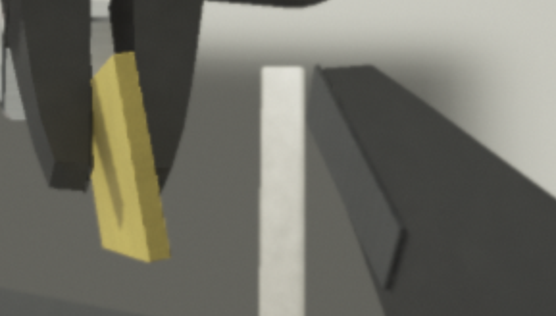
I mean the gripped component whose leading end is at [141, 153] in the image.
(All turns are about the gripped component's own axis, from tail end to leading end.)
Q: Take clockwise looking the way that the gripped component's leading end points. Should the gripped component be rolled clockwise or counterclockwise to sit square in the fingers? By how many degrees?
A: 13 deg counterclockwise
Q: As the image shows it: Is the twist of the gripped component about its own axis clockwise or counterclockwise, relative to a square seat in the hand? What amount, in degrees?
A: 13 deg counterclockwise
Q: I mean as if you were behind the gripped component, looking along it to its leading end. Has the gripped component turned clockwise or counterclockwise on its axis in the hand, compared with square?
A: clockwise
